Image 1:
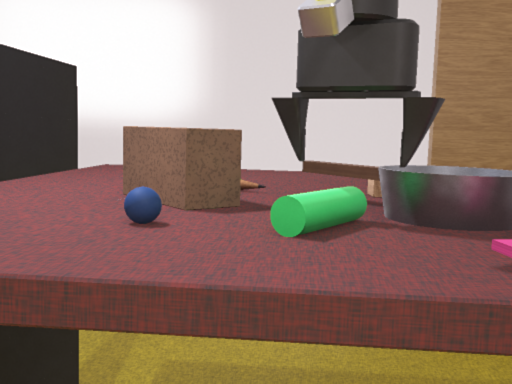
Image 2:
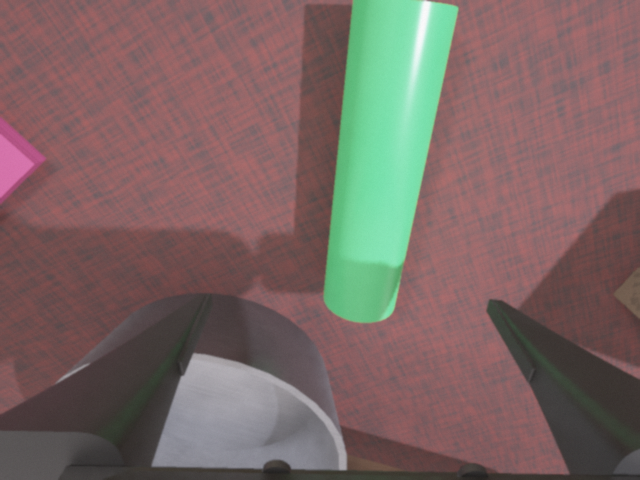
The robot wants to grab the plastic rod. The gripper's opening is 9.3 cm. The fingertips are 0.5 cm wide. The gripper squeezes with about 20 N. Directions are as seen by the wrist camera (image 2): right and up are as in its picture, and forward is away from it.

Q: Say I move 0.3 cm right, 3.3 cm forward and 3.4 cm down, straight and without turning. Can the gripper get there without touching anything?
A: No

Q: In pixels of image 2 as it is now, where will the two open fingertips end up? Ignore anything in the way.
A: [240, 367] and [458, 371]
